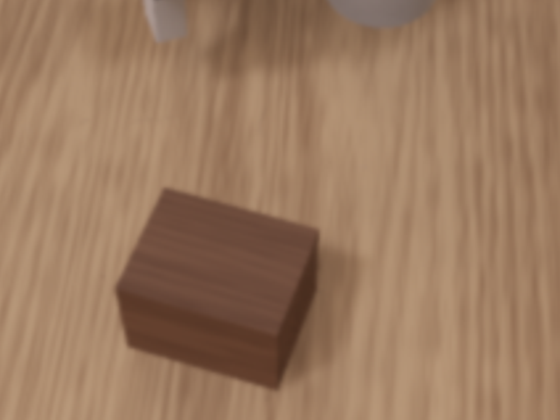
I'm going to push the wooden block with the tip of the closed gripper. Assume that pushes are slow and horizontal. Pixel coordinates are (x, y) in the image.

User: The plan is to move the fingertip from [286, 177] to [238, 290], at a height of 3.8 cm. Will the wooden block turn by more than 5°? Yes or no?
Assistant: Yes
